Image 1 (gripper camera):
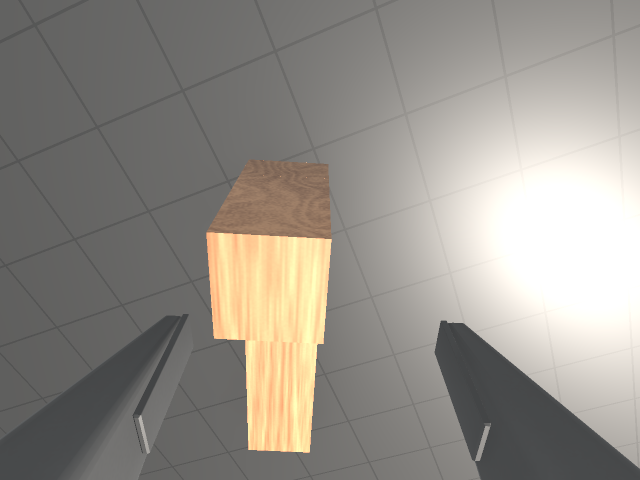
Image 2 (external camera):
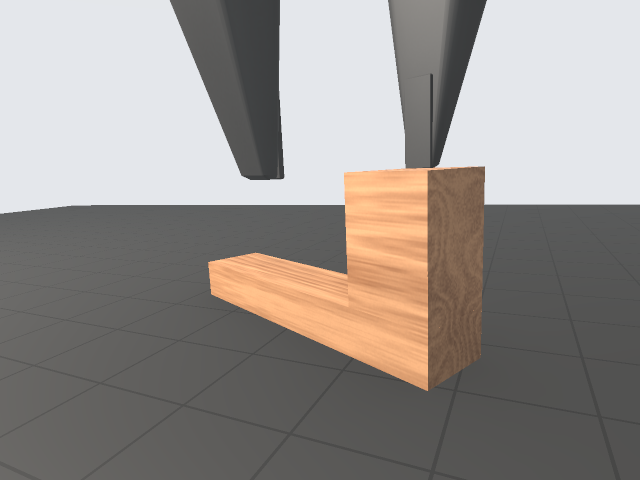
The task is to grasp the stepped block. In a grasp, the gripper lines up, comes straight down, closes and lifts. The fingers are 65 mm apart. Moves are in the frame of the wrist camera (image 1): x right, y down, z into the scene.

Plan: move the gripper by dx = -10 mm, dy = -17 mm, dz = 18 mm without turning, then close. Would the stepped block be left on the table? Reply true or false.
false

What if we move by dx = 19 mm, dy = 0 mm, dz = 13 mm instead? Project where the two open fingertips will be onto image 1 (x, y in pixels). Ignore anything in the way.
(269, 320) and (488, 326)

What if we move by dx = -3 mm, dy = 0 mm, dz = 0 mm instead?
(179, 330) and (424, 336)

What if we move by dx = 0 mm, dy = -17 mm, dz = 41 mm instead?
(225, 258) and (404, 263)

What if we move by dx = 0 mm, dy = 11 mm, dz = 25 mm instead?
(215, 348) and (415, 353)
